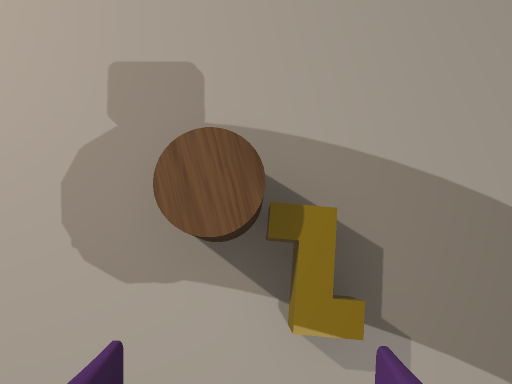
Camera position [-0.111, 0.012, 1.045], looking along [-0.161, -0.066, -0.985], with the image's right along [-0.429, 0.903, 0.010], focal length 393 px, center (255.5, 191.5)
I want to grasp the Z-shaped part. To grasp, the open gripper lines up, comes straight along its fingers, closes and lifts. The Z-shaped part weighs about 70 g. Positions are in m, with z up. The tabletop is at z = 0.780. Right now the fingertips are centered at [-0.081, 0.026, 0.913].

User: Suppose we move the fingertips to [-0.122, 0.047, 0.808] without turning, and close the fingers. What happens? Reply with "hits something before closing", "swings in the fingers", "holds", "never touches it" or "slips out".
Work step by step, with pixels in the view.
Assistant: Open fingertips: [246, 269] and [381, 272]
Their height above the table: 0.028 m
Way in: clear.
The fingers overlap it by 0.007 m from their tips.
Width at the pads: 0.021 m
Once gripped, the pads press on it head-on.
Weight: about 70 g
Center of mass: [311, 268]
The pads can hold that.
Answer: holds
